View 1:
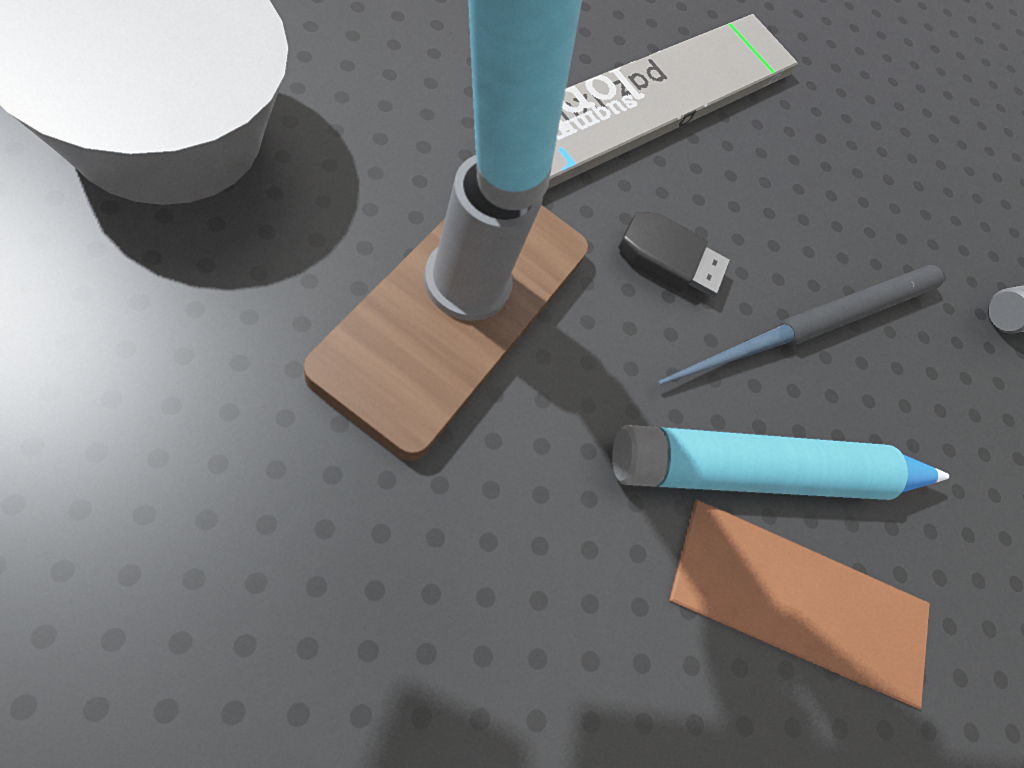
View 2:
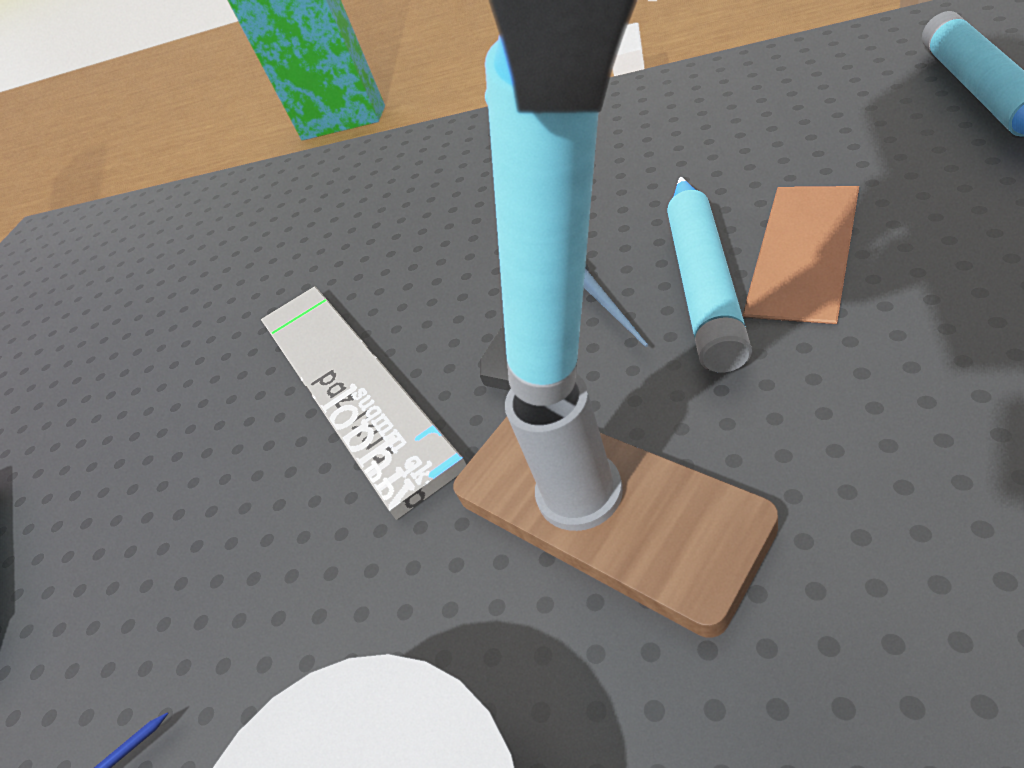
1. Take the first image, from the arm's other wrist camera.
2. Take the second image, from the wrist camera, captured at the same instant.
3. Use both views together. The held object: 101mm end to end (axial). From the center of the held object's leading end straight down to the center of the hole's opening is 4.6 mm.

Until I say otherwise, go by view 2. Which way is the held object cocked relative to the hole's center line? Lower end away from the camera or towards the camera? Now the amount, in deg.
away, 15°
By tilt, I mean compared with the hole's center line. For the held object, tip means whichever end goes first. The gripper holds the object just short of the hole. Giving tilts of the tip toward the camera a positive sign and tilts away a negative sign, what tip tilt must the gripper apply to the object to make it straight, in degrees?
+15°
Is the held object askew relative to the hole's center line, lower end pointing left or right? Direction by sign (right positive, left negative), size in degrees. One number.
-10
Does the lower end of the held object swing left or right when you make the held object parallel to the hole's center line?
right
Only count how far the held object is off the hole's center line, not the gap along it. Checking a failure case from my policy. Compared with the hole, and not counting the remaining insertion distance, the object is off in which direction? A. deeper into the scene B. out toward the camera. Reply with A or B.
A
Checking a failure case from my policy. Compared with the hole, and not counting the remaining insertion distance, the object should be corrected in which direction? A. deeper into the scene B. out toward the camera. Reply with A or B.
B
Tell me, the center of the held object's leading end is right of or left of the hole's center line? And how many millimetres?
right, 0.8 mm
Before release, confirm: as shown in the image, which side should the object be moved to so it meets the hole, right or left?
Left
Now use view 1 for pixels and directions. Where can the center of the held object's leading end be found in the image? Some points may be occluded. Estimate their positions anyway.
[513, 178]
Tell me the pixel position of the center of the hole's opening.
[499, 189]
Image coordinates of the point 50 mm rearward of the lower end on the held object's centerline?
[523, 21]
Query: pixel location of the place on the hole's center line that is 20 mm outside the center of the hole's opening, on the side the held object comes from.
[521, 124]
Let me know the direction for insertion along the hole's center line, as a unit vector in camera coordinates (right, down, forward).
[-0.23, 0.38, 0.90]
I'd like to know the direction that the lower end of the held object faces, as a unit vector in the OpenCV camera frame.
[-0.03, 0.16, 0.99]
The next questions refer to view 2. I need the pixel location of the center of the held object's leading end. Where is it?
[542, 378]
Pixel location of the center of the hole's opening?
[545, 398]
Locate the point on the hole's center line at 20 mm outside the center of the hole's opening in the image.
[523, 338]
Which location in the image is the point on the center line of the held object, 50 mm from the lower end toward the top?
[542, 225]
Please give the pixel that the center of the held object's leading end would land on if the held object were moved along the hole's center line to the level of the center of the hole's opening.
[546, 391]
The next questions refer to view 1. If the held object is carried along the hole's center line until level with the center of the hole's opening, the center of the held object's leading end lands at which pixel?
[508, 191]
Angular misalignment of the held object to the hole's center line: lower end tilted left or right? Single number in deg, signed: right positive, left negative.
7
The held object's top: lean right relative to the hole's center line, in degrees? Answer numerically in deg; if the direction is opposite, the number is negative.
-7
